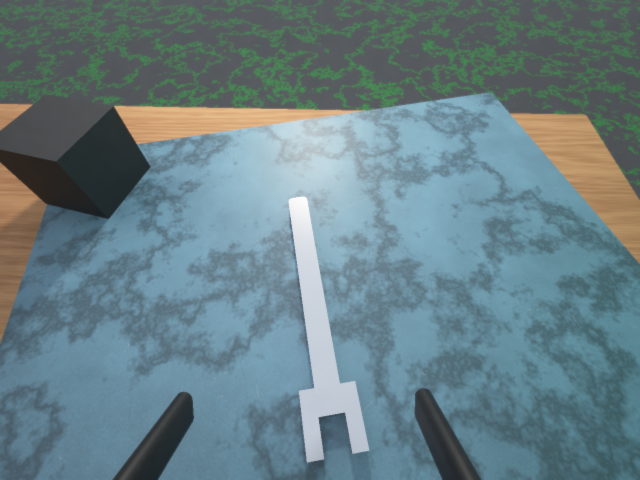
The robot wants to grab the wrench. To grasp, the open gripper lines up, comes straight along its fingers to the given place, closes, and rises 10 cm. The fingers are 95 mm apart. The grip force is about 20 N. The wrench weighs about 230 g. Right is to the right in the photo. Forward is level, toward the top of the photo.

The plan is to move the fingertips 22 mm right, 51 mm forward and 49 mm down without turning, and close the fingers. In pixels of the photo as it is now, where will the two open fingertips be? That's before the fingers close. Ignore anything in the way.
[270, 328] and [418, 325]

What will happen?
It slips out of the fingers as they lift.

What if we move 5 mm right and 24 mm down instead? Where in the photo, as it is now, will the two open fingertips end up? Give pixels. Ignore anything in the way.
[221, 412] and [413, 409]

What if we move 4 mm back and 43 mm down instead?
[220, 424] and [397, 422]

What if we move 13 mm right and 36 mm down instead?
[241, 415] and [423, 412]
